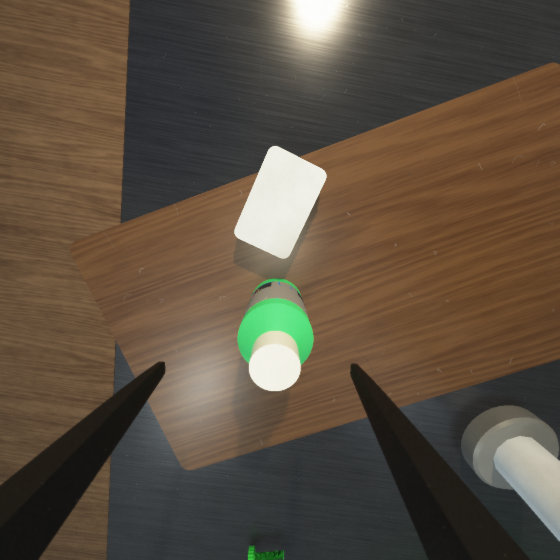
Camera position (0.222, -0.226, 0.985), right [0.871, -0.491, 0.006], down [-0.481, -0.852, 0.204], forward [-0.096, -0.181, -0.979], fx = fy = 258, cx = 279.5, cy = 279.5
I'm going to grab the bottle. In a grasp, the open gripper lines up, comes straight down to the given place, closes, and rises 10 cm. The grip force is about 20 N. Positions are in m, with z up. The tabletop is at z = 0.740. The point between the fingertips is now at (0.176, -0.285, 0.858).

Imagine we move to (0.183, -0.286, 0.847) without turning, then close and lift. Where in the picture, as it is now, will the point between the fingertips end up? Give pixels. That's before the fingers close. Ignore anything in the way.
(270, 352)

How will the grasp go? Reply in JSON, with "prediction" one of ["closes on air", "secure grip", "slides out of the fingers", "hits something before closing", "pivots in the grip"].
{"prediction": "secure grip"}
